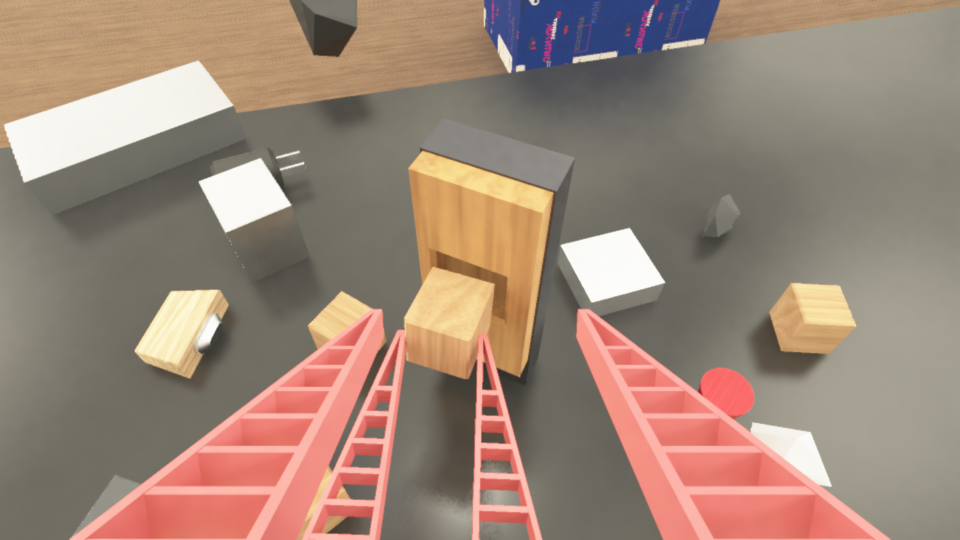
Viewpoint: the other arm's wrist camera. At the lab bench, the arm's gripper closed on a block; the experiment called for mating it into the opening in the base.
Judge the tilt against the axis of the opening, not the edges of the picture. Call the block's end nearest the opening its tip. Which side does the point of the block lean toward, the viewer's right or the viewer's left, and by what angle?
The viewer's left, 4.0°
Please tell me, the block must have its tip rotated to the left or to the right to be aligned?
To the right.
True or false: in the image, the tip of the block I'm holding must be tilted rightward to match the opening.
True
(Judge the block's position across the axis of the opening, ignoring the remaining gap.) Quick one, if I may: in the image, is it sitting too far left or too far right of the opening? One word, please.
left
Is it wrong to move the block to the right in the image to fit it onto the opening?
No
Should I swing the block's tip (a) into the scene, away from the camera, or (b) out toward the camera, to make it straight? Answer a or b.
b
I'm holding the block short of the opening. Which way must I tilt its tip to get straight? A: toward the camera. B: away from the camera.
A
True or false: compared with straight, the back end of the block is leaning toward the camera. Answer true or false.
true
